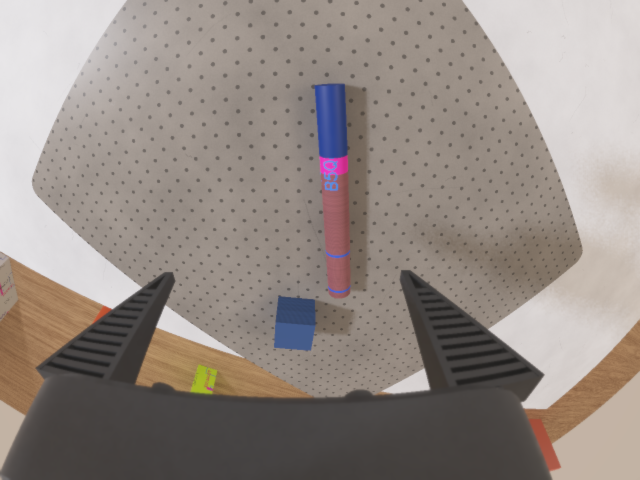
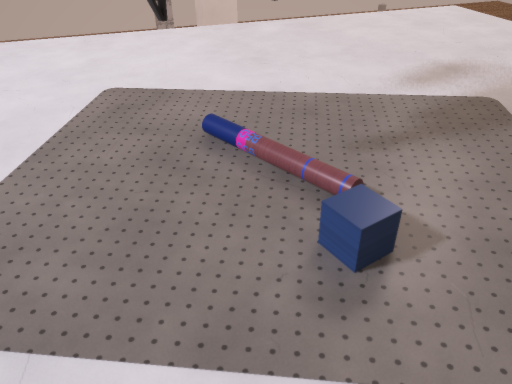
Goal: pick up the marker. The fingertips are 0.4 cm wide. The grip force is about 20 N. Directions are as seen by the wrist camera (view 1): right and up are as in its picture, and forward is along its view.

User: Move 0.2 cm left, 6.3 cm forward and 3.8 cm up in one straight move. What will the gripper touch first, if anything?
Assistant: Nothing
